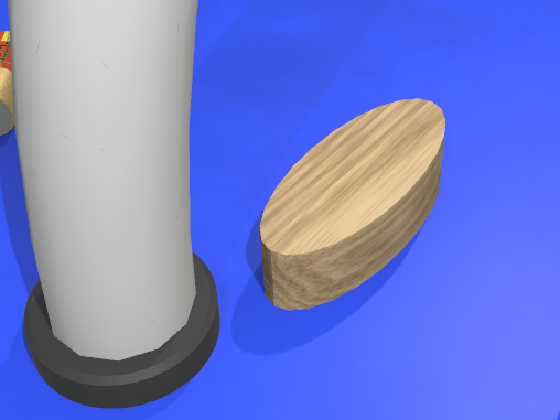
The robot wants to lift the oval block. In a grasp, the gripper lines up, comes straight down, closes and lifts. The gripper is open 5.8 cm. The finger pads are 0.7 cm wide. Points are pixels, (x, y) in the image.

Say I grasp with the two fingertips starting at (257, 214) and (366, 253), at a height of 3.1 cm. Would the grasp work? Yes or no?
Yes
